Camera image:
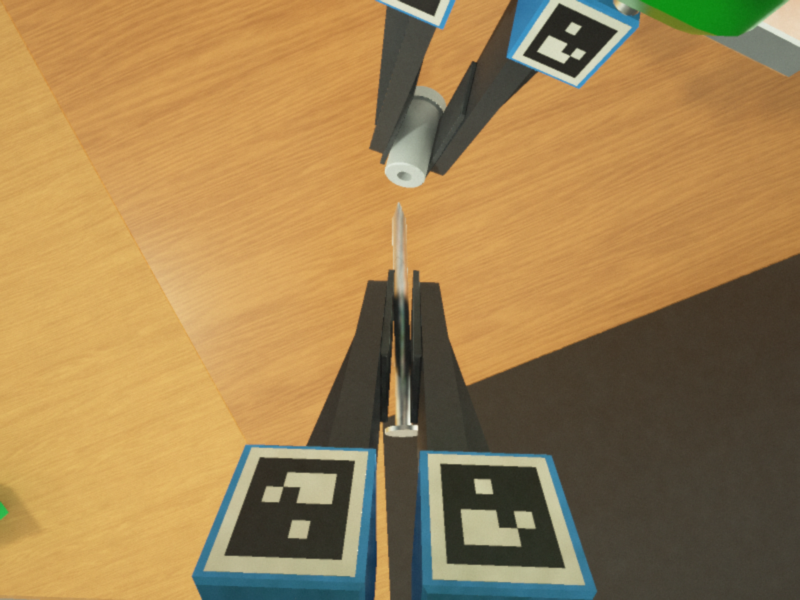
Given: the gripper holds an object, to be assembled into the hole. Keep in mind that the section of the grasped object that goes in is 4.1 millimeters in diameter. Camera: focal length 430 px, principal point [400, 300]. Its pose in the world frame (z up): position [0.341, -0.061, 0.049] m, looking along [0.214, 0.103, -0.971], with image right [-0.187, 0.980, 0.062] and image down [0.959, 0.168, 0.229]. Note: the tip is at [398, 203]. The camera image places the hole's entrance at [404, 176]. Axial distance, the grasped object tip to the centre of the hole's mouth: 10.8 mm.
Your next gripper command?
Tilt the object's back end 12 deg to the left and 12 deg away from the viewer, pivoting on its tip. Shift the object 2 mm away from the viewer. Then push it straight in.

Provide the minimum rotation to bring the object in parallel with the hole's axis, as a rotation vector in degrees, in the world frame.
[7, 12, -10]

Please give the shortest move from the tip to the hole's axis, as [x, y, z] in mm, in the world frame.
[1.0, -0.2, -1.9]

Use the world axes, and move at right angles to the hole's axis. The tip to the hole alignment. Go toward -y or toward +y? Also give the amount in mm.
0 mm

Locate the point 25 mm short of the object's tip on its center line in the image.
[400, 274]

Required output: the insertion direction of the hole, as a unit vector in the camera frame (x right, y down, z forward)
[0.22, -0.93, 0.29]

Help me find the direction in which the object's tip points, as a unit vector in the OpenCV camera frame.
[-0.02, -0.89, 0.46]

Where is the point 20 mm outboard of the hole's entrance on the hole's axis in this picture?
[390, 232]

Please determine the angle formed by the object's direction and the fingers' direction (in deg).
32

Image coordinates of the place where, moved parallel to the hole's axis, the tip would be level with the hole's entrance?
[406, 172]

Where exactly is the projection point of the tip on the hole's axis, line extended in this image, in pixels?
[397, 206]
